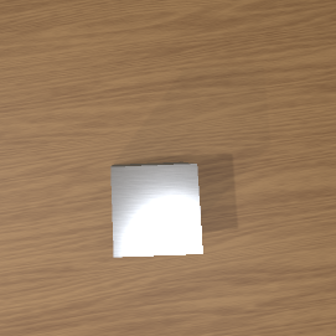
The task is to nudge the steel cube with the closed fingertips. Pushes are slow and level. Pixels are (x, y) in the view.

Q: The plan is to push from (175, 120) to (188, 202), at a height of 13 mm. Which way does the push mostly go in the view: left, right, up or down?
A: down

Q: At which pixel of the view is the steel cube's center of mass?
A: (152, 203)

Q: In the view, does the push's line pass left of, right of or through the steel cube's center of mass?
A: Right of it

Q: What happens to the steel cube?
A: It slides, and turns clockwise by about 50° (seen from above).
